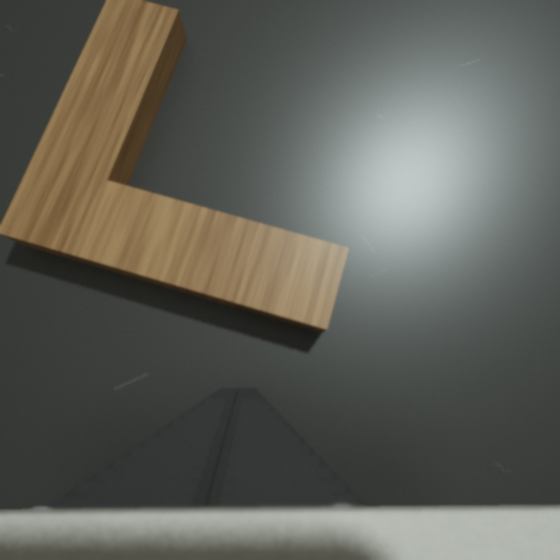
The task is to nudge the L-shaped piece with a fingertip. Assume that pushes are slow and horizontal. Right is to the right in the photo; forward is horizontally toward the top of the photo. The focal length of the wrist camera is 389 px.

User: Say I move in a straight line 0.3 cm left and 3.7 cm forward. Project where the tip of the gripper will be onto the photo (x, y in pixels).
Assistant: (229, 262)

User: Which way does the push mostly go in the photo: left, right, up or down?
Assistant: up

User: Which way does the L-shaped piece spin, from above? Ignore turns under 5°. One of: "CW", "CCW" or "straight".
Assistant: CCW

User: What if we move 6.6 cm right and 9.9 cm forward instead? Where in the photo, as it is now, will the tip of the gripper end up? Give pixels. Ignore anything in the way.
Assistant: (465, 65)
